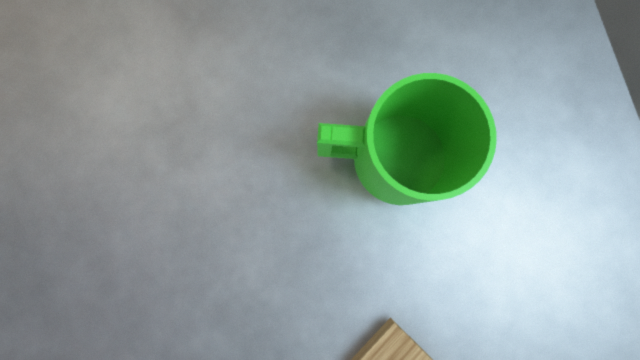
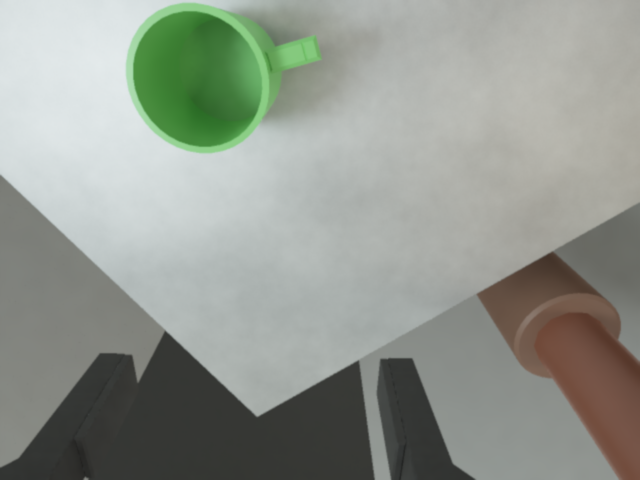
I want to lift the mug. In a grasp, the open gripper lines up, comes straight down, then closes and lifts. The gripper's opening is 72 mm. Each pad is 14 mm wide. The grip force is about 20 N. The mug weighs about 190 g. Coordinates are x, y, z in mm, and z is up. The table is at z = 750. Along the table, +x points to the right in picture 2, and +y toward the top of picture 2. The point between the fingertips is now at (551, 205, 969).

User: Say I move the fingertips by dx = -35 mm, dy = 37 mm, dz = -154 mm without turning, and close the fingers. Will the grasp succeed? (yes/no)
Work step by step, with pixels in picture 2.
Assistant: Open fingertips: (163, 138) and (287, 142)
Their height above the table: 66 mm
Way in: clear.
The fingers overlap it by 21 mm from their tips.
They meet a corner or a slope.
That's too steep for friction to hold.
Answer: no

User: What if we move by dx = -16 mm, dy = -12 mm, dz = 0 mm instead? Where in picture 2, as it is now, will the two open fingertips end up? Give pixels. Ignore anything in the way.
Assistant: (91, 403) and (324, 406)

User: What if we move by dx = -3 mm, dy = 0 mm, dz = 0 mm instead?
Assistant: (126, 372) and (367, 375)

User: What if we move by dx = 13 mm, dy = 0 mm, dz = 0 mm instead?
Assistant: (180, 371) and (420, 375)

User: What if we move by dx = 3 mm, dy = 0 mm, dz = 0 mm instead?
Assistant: (145, 372) and (386, 375)
